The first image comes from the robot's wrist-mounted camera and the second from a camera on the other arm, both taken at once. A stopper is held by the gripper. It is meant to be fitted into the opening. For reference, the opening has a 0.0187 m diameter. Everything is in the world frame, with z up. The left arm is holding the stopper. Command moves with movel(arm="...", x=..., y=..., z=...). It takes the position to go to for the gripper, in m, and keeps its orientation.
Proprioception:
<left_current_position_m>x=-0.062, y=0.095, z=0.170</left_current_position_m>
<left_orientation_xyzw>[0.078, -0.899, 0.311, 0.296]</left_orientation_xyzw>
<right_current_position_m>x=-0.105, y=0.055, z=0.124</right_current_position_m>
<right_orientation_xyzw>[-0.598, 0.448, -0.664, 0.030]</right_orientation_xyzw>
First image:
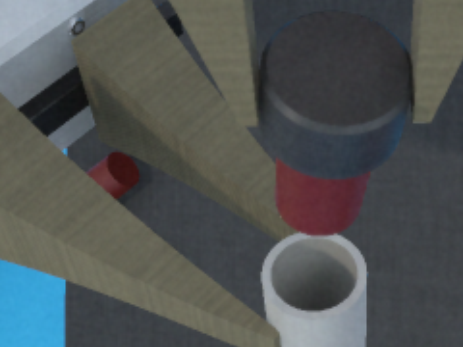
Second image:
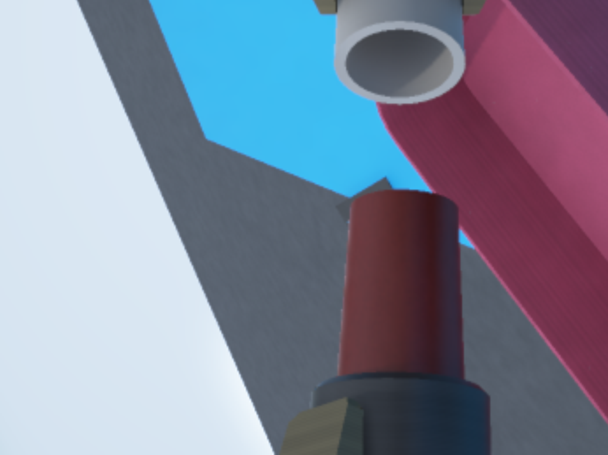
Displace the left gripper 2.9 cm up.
movel(arm="left", x=-0.062, y=0.095, z=0.199)
